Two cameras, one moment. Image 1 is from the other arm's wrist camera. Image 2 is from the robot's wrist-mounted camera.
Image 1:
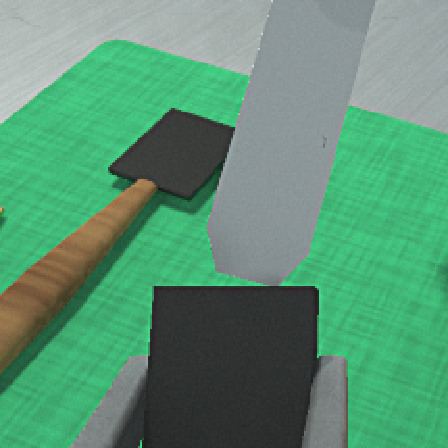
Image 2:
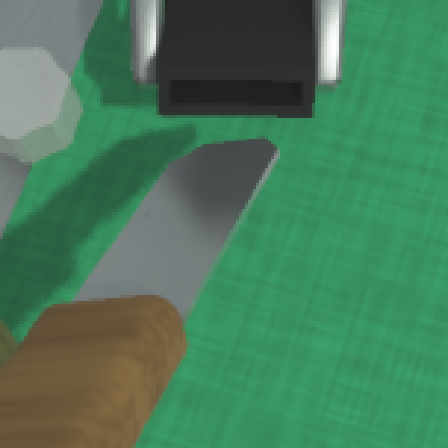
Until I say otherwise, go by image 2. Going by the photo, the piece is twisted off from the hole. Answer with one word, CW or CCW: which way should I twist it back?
CW
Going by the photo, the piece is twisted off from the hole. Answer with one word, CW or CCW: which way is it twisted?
CCW
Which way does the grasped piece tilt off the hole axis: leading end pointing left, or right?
Right
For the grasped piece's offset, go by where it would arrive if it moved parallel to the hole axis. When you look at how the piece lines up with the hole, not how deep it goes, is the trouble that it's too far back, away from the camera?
Yes
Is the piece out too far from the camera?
Yes
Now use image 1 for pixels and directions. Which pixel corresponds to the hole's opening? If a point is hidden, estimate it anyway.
[238, 288]
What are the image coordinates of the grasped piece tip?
[246, 279]
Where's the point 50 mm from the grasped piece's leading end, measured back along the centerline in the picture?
[311, 48]
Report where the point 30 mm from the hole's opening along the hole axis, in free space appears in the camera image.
[245, 135]
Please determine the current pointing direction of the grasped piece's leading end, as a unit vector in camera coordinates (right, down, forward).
[-0.23, 0.94, -0.27]
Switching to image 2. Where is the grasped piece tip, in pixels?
[235, 142]
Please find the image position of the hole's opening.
[236, 92]
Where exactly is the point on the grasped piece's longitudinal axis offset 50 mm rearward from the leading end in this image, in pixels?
[158, 262]
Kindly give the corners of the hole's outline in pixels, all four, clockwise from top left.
[169, 78], [302, 80], [302, 105], [169, 104]
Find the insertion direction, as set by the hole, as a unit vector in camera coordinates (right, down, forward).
[-0.02, -0.38, 0.93]
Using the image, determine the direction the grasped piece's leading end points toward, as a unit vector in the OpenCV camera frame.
[0.22, -0.36, 0.91]
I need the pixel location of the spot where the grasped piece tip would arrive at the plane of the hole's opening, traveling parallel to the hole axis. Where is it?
[235, 137]
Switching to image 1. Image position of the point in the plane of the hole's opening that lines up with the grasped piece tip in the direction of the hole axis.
[246, 291]
